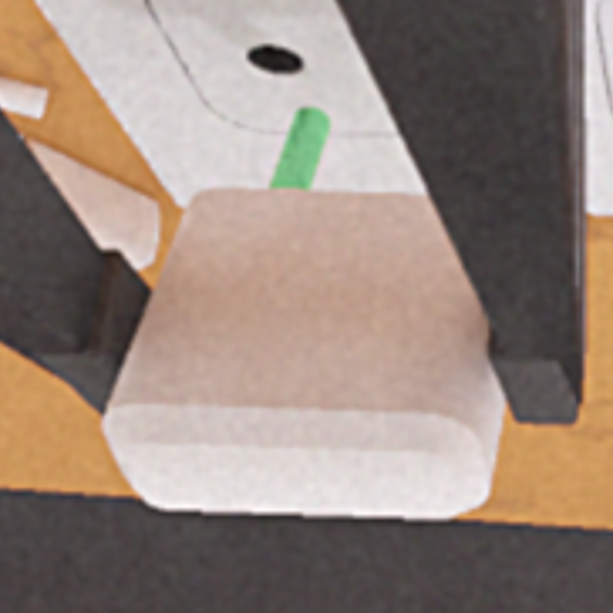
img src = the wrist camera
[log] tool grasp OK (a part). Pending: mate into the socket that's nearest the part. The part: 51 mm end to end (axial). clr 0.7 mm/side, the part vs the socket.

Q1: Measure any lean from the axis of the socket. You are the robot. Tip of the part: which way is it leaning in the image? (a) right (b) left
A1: a
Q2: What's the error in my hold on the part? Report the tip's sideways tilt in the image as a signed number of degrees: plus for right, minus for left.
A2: 6°
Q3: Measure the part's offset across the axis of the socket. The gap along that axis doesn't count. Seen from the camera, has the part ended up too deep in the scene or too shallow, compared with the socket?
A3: Too deep
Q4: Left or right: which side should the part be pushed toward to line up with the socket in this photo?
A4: left
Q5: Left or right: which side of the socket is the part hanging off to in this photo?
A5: right
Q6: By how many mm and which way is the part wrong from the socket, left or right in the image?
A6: 5 mm right
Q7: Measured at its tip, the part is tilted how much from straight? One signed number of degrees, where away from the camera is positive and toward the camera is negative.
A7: +17°
